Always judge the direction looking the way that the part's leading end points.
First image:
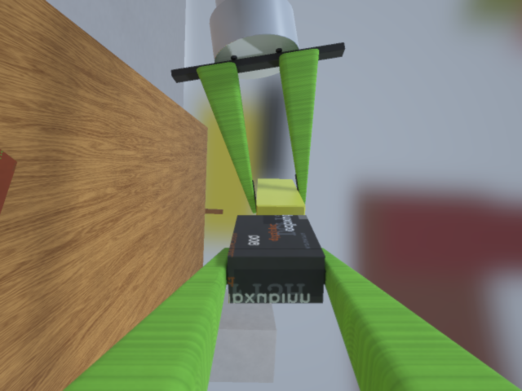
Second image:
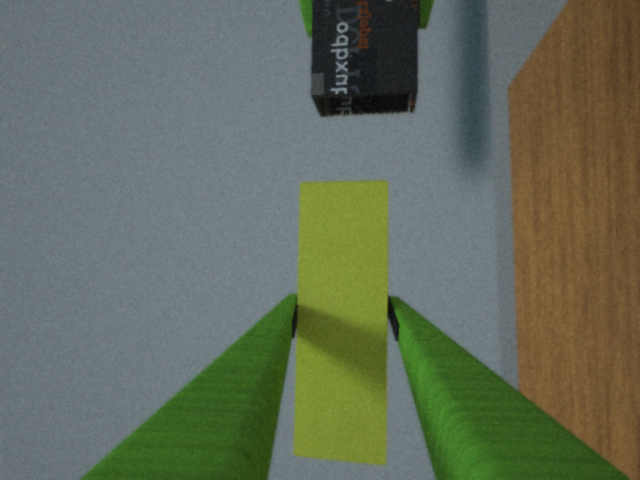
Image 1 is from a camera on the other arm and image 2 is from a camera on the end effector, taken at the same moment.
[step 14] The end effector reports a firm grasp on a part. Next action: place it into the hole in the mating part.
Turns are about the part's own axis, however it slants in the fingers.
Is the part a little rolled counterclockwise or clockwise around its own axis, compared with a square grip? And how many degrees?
Counterclockwise, 9 degrees
